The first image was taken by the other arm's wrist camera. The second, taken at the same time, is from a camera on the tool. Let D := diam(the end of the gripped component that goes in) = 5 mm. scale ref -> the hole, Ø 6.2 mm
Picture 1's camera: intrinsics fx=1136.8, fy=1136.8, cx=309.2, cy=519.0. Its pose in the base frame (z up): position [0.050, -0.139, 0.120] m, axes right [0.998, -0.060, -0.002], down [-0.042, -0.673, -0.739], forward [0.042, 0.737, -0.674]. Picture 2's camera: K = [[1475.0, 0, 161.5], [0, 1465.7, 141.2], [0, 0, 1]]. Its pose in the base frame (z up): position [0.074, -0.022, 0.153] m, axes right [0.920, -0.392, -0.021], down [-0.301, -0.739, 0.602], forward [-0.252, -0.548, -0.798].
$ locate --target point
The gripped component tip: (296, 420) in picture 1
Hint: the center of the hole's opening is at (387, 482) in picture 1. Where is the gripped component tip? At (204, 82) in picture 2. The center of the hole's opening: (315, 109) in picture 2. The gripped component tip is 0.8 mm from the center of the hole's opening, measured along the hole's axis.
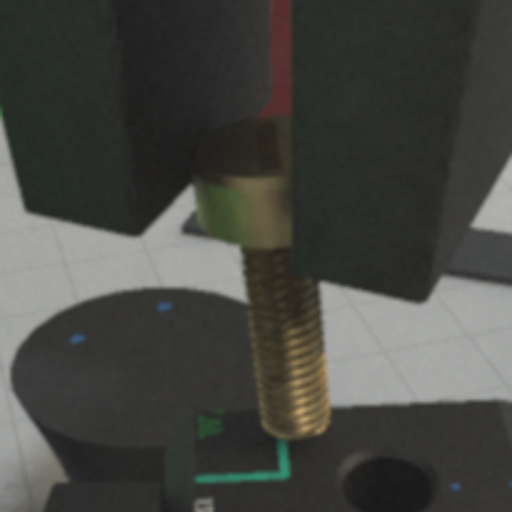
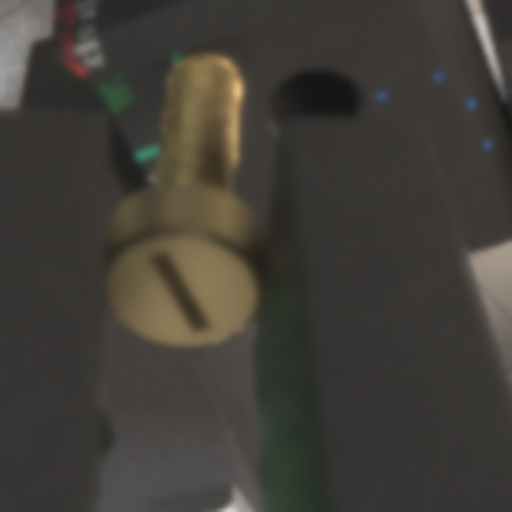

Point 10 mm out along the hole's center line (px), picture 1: (396, 364)
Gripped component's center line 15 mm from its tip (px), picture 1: (276, 228)
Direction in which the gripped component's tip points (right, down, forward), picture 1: [0.08, 0.74, 0.67]
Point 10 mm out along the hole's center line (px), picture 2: (328, 205)
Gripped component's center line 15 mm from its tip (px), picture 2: (187, 230)
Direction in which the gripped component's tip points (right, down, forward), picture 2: [0.09, -0.62, 0.78]
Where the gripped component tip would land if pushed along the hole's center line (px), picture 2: (204, 75)
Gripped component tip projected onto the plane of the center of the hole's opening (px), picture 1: (296, 429)
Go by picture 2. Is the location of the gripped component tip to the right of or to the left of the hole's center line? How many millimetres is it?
Left, 7.3 mm
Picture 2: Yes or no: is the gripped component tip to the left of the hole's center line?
Yes
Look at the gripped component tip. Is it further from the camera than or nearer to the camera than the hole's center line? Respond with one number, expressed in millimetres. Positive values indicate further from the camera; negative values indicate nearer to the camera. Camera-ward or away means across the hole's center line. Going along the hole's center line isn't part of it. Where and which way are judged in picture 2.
-3.9
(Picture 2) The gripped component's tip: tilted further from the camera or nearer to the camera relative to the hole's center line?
Further
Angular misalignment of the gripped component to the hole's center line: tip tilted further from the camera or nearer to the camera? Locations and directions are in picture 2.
Further
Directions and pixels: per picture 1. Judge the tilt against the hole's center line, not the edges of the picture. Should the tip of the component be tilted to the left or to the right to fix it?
The tip should be tilted to the left.
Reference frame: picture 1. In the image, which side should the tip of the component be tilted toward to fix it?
Left
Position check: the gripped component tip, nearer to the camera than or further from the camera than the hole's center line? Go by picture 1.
Further
